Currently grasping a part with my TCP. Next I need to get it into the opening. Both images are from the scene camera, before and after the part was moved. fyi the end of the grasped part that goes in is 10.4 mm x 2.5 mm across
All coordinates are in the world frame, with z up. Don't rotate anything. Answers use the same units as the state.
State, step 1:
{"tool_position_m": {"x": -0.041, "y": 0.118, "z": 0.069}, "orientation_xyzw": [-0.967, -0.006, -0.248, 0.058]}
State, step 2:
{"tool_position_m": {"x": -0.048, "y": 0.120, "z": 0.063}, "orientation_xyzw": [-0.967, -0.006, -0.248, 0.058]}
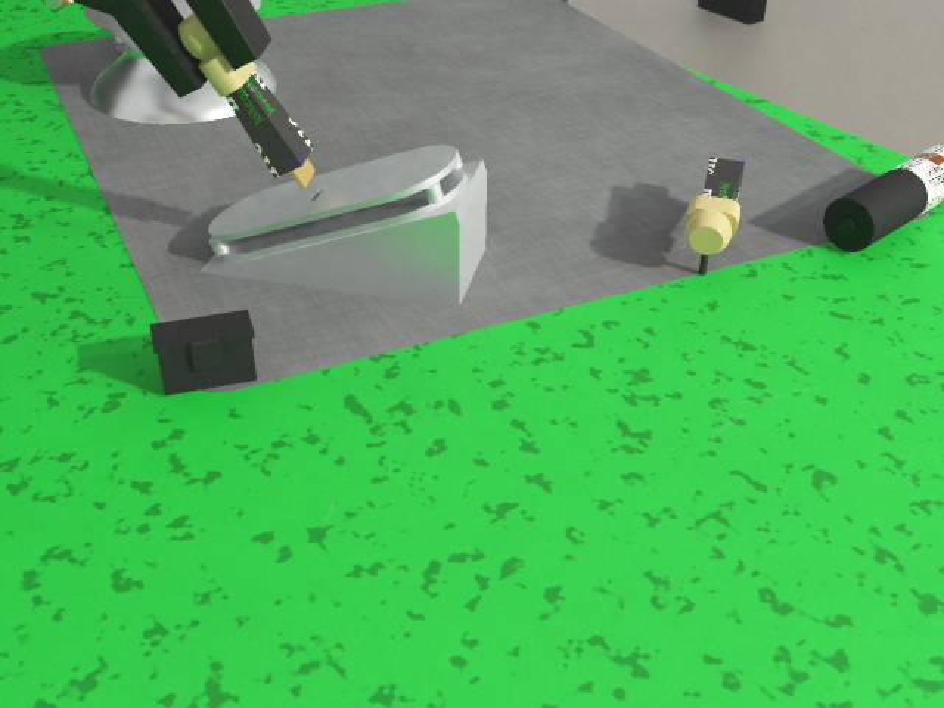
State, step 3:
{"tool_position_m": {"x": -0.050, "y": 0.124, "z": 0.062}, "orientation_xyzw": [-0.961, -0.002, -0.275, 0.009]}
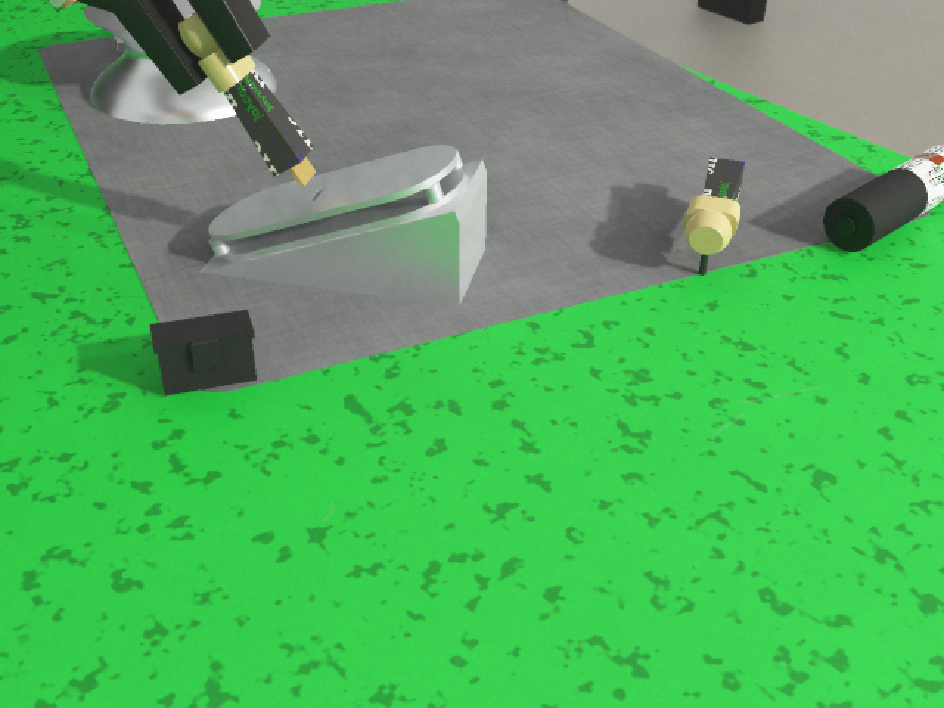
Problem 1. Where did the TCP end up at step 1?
{"x": -0.041, "y": 0.118, "z": 0.069}
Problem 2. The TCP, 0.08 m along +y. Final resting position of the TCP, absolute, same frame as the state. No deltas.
{"x": -0.050, "y": 0.204, "z": 0.062}
